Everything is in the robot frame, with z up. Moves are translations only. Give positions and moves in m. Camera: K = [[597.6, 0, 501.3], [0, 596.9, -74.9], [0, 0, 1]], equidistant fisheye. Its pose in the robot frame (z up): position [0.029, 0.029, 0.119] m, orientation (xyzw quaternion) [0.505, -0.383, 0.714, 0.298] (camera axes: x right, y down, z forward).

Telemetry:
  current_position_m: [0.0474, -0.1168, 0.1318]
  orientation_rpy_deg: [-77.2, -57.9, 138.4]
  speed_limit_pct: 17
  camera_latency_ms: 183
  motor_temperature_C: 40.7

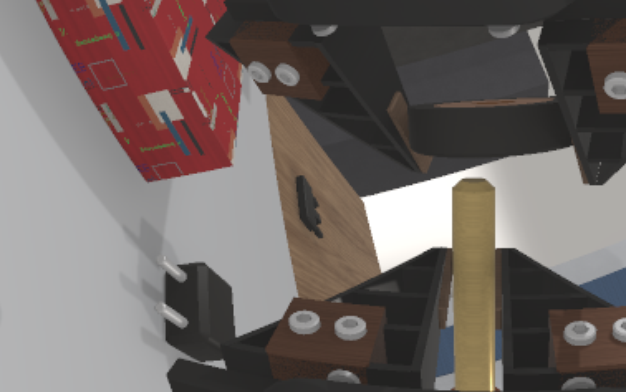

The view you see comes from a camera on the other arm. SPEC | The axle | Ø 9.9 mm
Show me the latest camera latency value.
183 ms
